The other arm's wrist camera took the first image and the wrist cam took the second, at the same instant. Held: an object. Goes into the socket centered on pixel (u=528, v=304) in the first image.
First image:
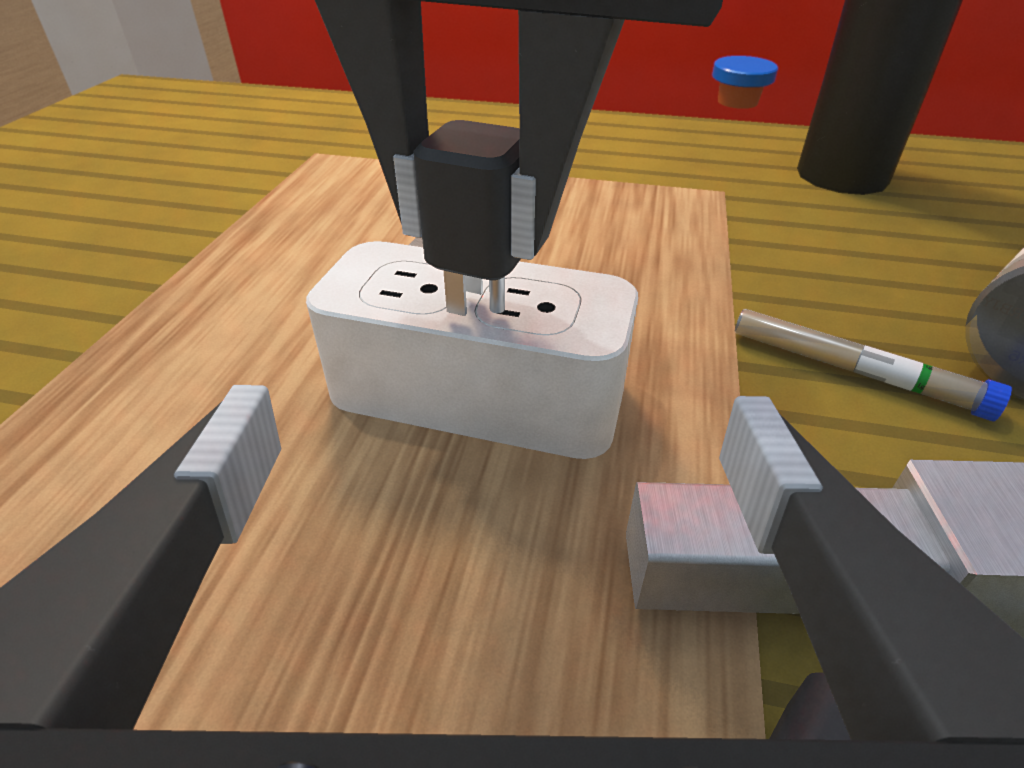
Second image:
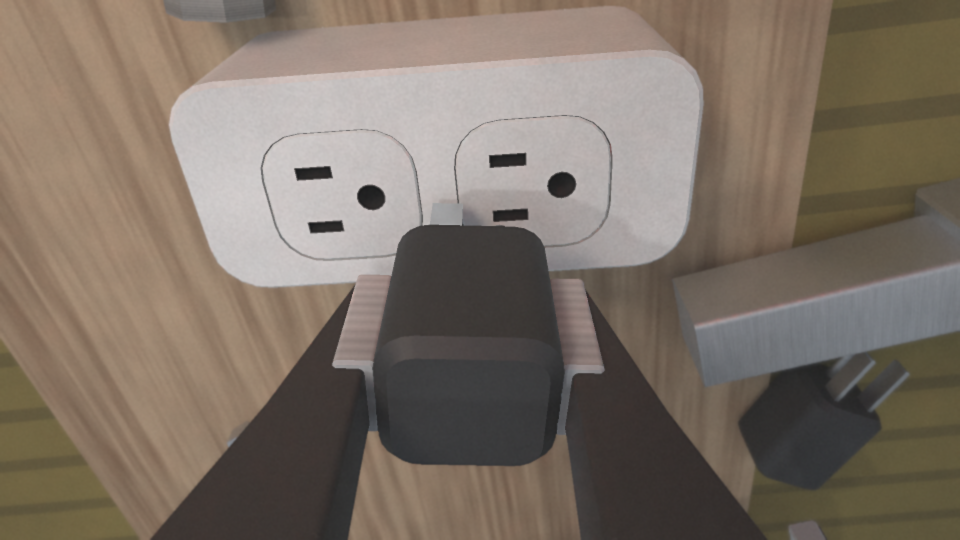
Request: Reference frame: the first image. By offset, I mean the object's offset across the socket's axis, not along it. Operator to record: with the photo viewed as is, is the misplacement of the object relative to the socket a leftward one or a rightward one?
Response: Leftward

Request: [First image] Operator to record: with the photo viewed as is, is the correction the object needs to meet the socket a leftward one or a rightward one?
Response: Rightward

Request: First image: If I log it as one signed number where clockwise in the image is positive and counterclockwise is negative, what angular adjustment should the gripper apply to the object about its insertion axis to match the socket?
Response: -6°

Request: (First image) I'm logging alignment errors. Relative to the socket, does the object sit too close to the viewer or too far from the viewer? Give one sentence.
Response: It sits too close to the viewer.
